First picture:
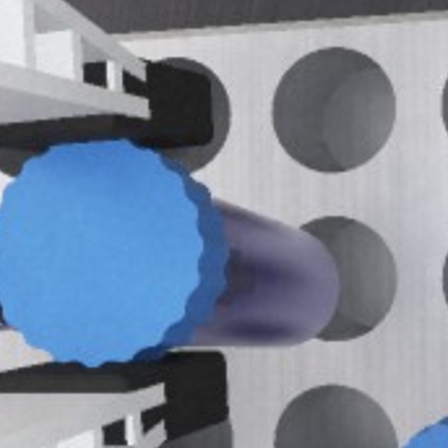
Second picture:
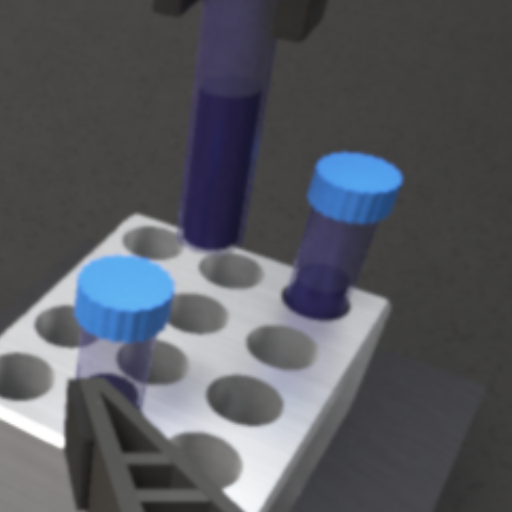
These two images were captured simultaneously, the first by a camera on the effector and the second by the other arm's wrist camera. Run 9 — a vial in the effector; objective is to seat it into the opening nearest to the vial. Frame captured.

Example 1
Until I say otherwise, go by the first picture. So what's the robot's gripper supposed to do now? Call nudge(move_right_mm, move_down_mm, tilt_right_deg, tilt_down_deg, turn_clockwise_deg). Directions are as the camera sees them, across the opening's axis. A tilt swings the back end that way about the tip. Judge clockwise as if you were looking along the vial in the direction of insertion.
nudge(1.9, -0.2, -2, 5, 0)
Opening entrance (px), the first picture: (333,278)
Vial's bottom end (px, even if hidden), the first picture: (279,286)
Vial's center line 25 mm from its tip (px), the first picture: (240,279)
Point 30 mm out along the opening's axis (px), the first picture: (290,285)
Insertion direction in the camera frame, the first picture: [0.42, -0.01, 0.91]
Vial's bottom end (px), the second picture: (209,240)
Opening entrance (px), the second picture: (194,313)
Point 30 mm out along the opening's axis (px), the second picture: (211,237)
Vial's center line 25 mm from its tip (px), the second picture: (219,165)
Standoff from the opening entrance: 29.9 mm
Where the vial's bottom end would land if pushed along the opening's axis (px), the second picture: (192,316)
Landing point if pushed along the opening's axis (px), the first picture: (324,280)
